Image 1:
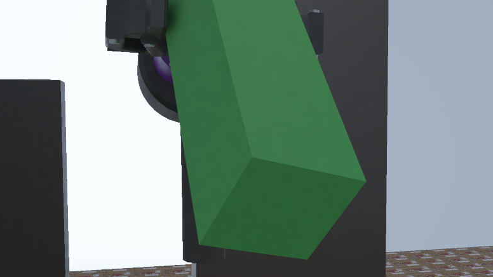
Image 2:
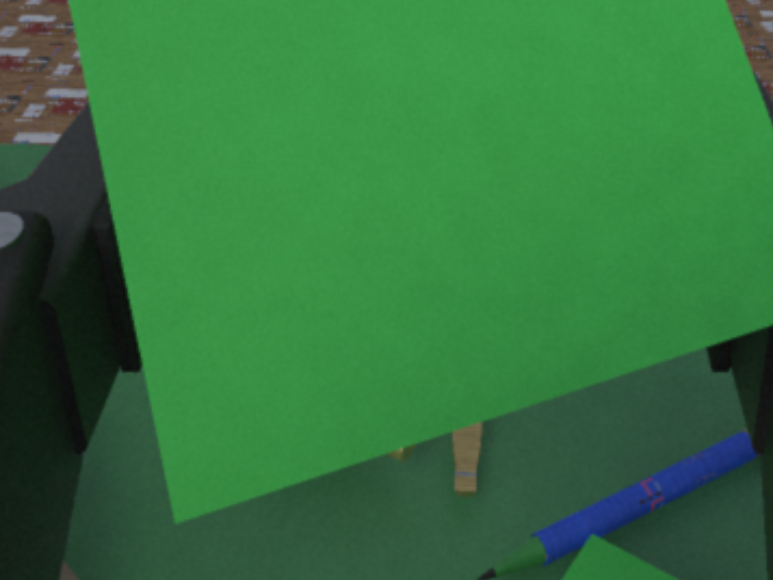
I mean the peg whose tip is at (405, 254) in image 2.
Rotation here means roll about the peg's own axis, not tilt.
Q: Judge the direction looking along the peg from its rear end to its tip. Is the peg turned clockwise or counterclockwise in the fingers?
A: counterclockwise

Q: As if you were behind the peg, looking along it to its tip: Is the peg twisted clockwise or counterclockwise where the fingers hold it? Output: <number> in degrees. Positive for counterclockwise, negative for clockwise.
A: 16.9

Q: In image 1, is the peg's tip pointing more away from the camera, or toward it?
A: toward

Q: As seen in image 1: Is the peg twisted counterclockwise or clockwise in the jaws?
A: clockwise

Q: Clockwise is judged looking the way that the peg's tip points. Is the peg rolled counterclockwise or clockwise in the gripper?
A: counterclockwise
